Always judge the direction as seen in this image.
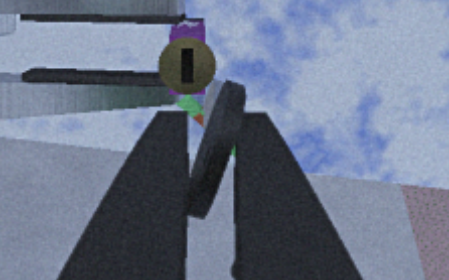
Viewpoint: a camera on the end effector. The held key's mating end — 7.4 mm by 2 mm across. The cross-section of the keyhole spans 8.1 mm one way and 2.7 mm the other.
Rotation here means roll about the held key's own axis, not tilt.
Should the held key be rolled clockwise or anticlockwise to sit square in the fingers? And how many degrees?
anticlockwise, 19°
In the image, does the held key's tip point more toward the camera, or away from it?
away
